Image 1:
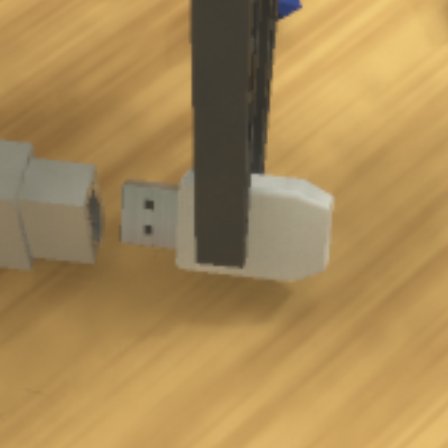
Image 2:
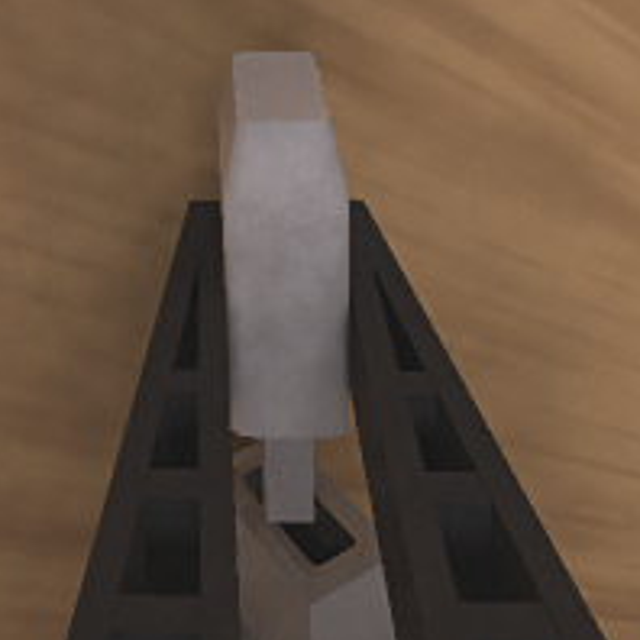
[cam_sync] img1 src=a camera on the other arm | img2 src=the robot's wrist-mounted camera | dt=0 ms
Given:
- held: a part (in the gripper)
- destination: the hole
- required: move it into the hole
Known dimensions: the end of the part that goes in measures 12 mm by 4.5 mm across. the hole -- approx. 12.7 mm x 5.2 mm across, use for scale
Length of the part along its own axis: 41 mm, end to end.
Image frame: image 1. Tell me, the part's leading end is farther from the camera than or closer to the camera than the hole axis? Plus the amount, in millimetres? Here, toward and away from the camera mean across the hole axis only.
0.6 mm farther

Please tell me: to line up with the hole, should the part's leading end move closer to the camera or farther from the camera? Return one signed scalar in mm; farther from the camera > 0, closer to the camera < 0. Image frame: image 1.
-0.6

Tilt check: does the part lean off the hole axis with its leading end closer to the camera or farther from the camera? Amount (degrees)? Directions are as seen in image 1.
0 degrees

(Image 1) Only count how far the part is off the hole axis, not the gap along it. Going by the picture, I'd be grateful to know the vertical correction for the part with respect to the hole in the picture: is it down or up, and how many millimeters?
Down, 1.5 mm

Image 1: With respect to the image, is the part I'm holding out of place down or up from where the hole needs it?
up

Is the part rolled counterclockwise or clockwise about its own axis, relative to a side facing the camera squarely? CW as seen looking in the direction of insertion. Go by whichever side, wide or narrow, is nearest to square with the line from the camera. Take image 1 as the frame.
counterclockwise

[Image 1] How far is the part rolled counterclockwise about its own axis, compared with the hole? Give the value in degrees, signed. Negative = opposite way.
-32
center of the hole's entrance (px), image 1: (94, 215)
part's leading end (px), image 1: (123, 211)
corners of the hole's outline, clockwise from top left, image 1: (93, 184), (101, 225), (95, 245), (87, 204)
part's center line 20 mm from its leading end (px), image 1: (222, 222)
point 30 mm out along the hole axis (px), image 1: (243, 232)
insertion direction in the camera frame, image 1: [-0.98, -0.12, 0.13]
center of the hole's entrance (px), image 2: (295, 509)
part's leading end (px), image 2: (284, 472)
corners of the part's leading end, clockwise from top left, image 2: (257, 425), (302, 425), (314, 524), (265, 524)
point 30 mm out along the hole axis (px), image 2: (291, 243)
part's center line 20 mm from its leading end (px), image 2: (281, 293)
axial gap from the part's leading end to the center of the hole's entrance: 5.5 mm
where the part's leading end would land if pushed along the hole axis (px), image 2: (285, 518)
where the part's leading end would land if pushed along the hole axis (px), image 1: (96, 207)
